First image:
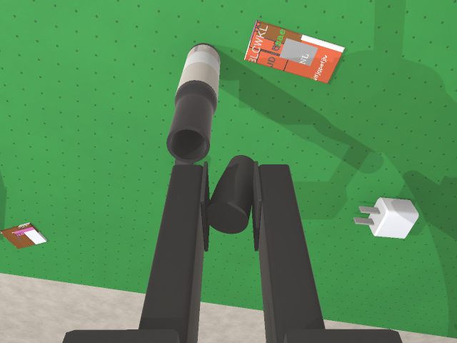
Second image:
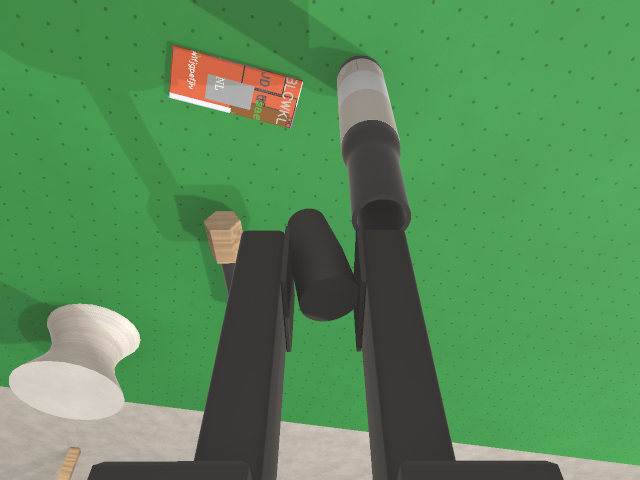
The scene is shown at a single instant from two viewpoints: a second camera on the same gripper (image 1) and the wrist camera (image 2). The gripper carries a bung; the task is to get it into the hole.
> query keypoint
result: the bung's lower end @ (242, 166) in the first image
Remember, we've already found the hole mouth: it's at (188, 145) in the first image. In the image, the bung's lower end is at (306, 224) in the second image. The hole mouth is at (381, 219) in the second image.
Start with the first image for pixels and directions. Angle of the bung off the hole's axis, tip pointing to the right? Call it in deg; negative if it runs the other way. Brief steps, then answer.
Tip at (242, 166)
20 mm back along its center line: (231, 201)
If it were straight, that would be at (244, 201)
The difference has a component of 12.7 px to the left
At about 3.01 px/mm, that's 12.7 / 3.01 = 4.2 mm
Its back end leans asin(4.2 / 20) = 12° that way, so its tip points to the right
So: +12

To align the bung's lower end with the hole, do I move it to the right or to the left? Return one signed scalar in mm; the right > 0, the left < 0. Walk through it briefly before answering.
Tip at (242, 166), hole at (188, 145)
Gap along the axis ≈ 7.8 mm
Pushed straight in, it lands at (242, 154)
Its miss has a component of 54.4 px to the right
Scale that way ≈ 2.56 px/mm
Offset = 54.4 / 2.56 = 21.2 mm
So: -21.2

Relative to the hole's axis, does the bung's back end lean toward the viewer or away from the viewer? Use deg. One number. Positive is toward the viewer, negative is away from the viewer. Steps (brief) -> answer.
If it were straight, the bung would be seen about 36° from end-on
It's seen about 38° from end-on
Its back end leans 38 - 36 = 2° away from the viewer, so its tip points toward the viewer
So: -2

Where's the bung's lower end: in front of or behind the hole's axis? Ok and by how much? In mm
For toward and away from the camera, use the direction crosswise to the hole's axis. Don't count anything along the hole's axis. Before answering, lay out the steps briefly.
The first image: tip at (242, 166), hole at (188, 145)
The second image: tip at (306, 224), hole at (381, 219)
Let g be the gap along the axis, d the offset away from the first image's camera, and s the offset to the right in the first image
s ≈ 21.3 mm
In the first image it looks 3.9 mm out along the axis: 0.54 g + 0.83 d - 0.12 s = 3.9
In the second image it looks -1.7 mm out along the axis: 0.63 g - 0.74 d - 0.21 s = -1.7
Solving: g = 7.7 mm, d = 2.8 mm
So: 2.8 mm behind
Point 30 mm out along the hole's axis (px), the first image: (178, 195)
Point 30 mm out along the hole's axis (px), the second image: (393, 298)
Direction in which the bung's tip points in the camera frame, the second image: [-0.21, -0.63, 0.74]
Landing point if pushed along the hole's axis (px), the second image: (307, 206)

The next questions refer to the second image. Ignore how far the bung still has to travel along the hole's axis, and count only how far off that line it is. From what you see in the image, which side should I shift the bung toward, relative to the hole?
The right

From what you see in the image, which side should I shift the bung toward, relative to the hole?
The right
